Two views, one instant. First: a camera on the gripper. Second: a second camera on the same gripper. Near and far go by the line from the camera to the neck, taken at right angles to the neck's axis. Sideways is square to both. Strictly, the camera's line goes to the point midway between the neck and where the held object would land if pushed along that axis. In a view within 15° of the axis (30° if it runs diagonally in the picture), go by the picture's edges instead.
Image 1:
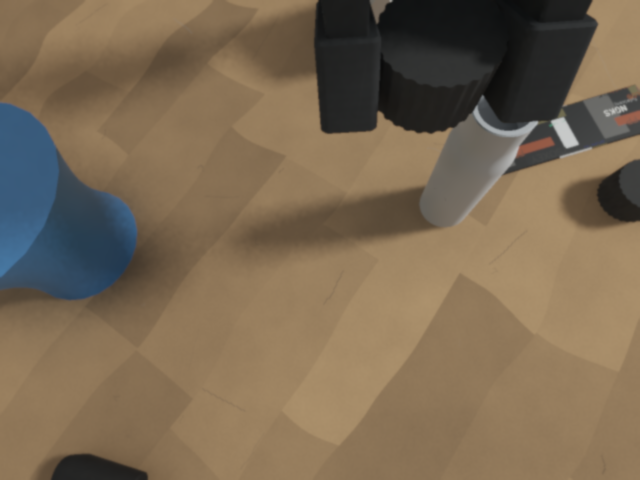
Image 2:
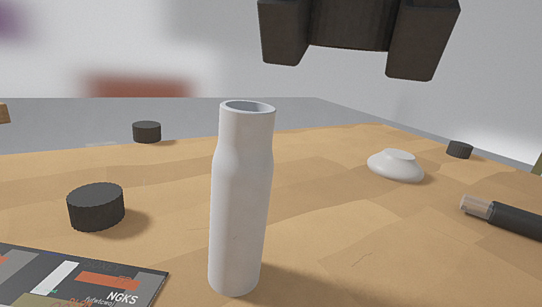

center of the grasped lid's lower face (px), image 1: [424, 86]
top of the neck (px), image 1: [506, 106]
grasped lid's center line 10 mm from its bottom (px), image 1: [436, 46]
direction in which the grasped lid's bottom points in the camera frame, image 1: [0.07, 0.27, 0.96]
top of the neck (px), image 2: [248, 106]
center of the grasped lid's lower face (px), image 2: [346, 48]
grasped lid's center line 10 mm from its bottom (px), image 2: [354, 6]
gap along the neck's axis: 19 mm
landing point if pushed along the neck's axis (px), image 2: [331, 117]
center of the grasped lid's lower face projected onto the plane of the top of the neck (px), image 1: [410, 137]
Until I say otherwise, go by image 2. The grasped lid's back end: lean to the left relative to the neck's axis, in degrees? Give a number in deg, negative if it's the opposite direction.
+1.4
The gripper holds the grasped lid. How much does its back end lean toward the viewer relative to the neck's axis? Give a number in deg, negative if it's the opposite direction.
-0.6
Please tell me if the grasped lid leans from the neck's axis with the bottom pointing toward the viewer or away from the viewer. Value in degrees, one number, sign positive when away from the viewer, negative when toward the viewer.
-0.6
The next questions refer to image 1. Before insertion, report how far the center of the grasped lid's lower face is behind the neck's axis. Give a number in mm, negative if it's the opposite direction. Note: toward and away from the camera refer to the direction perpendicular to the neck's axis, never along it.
-17
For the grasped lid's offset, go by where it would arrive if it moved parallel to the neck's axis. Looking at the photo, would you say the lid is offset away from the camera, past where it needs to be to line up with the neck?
No
